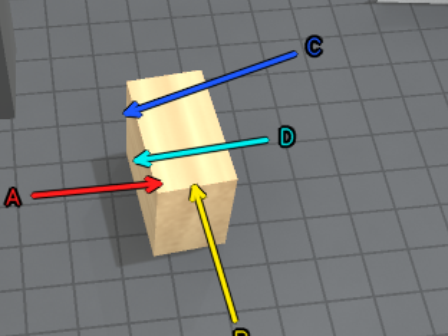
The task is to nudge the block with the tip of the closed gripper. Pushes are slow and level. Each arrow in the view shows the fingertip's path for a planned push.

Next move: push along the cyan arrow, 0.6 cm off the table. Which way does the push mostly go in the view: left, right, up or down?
left

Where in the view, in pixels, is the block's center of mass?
(177, 164)

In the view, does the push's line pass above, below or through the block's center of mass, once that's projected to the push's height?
Above it

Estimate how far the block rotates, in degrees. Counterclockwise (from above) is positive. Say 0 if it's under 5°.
61
